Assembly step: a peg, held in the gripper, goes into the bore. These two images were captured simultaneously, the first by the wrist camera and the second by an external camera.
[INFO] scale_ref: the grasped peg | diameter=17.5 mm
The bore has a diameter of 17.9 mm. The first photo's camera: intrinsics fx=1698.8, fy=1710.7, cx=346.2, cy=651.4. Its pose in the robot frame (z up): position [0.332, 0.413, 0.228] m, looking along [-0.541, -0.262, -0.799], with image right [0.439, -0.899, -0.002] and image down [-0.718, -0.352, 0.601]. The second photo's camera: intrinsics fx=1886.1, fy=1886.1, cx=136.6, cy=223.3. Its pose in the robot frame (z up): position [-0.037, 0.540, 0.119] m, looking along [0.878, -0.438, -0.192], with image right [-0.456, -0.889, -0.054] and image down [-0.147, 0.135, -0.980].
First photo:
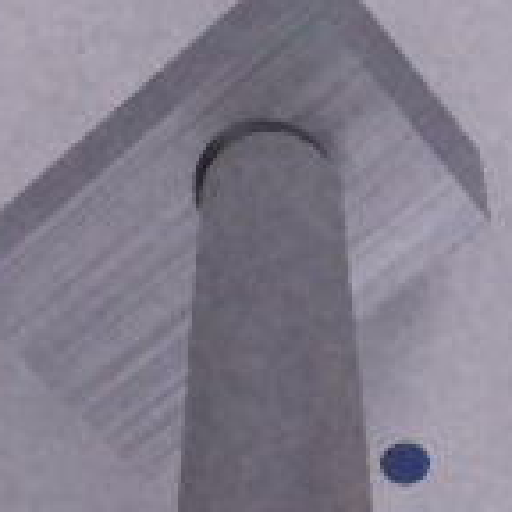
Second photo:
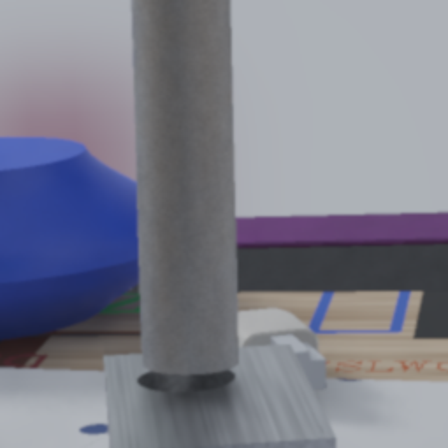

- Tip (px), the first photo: [271, 202]
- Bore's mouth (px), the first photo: [264, 190]
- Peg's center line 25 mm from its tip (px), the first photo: [272, 290]
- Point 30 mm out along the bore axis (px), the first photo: [253, 296]
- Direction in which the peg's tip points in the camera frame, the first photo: [-0.04, -0.60, 0.80]
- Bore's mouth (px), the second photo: [186, 378]
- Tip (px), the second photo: [190, 363]
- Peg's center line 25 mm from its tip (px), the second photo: [187, 226]
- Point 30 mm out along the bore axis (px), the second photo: [177, 215]
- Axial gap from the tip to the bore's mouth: 3 mm
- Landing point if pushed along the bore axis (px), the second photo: [191, 377]
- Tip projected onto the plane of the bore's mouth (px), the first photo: [272, 194]
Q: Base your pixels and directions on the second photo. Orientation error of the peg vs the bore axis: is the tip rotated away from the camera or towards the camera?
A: Towards
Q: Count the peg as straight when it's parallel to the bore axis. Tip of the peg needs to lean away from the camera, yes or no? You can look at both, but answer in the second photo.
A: Yes
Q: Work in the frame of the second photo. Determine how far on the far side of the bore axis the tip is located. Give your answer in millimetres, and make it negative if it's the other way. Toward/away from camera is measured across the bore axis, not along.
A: 0
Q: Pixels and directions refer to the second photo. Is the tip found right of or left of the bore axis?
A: Right
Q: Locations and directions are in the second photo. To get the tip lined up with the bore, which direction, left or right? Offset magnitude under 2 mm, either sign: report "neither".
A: neither
